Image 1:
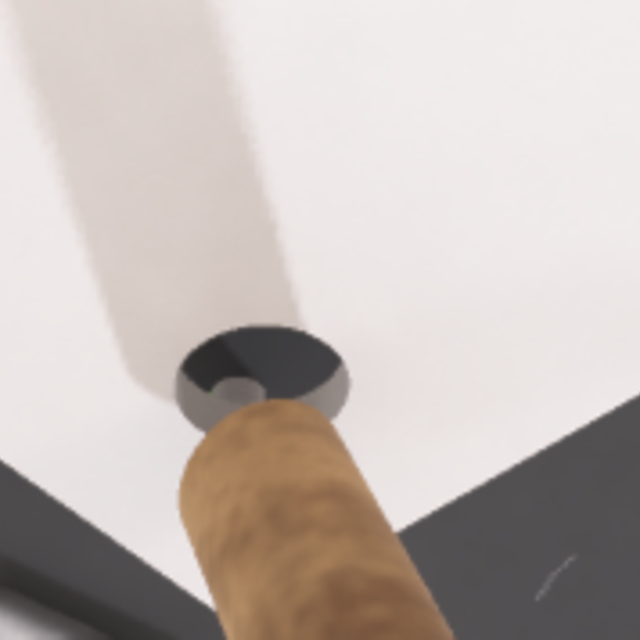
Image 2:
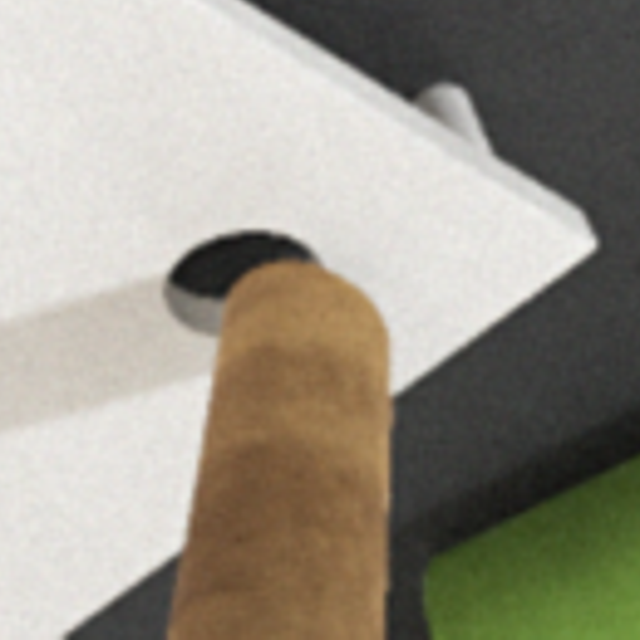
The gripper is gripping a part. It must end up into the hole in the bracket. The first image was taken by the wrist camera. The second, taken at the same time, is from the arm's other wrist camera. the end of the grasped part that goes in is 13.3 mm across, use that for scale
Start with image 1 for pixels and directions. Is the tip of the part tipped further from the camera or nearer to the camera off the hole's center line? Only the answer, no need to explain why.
Further

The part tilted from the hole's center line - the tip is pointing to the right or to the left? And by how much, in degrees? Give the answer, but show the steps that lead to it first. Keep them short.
Tip at (263, 482)
10 mm back along its center line: (307, 574)
If it were straight, that would be at (267, 613)
The difference has a component of 41.2 px to the right
At about 14.25 px/mm, that's 41.2 / 14.25 = 2.9 mm
Its rear end leans asin(2.9 / 10) = 17° that way, so its tip points to the left
Final answer: Left, 17°

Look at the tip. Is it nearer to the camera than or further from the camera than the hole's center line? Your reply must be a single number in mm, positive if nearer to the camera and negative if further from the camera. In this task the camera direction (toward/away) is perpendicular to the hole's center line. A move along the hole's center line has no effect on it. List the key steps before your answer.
Image 1: tip at (263, 482), hole at (262, 387)
Image 2: tip at (306, 335), hole at (244, 285)
Let g be the gap along the axis, d the offset away from image 1's camera, and s the offset to the right in image 1
s ≈ -0.2 mm
In image 1 it looks 6.4 mm out along the axis: 0.79 g + 0.62 d = 6.4
In image 2 it looks 3.9 mm across the axis (right is positive): 1.0 d + 0.04 s = 3.9
Solving: g = 5.0 mm, d = 3.9 mm
Final answer: -3.9
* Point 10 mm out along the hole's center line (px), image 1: (266, 508)
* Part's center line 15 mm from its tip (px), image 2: (291, 481)
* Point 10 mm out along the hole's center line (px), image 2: (272, 399)
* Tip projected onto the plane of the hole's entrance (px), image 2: (290, 279)
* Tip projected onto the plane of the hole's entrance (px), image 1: (261, 421)
